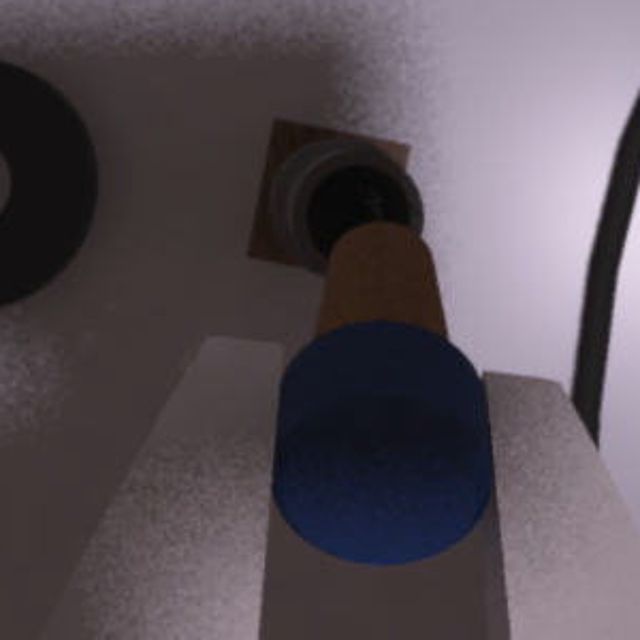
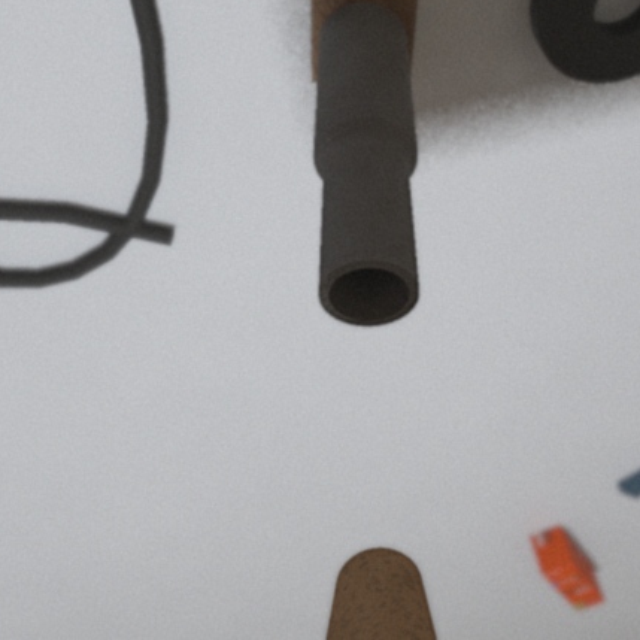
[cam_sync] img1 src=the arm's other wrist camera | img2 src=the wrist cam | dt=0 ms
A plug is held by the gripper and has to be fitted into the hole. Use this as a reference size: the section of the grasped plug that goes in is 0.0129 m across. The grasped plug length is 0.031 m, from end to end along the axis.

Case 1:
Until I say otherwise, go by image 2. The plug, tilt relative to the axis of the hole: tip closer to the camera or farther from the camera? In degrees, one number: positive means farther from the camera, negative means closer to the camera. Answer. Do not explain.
32

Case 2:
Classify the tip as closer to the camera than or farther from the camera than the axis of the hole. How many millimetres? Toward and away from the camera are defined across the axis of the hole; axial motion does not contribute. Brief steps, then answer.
Tip at (379, 586), hole at (369, 295)
Gap along the axis ≈ 46.7 mm
Pushed straight in, it lands at (371, 282)
Its miss has a component of 12.6 px closer to the camera
Scale that way ≈ 4.06 px/mm
Offset = 12.6 / 4.06 = 3.1 mm
=> closer, 3.1 mm
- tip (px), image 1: (381, 266)
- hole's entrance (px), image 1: (358, 217)
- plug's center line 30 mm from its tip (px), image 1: (380, 484)
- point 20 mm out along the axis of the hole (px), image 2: (371, 401)
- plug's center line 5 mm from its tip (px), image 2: (380, 617)
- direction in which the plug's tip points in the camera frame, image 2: [-0.04, -0.18, 0.98]
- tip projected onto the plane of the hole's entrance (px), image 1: (352, 241)

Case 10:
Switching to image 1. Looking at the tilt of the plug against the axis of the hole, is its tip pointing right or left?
right

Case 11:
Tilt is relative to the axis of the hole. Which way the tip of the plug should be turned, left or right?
It should be turned to the left.
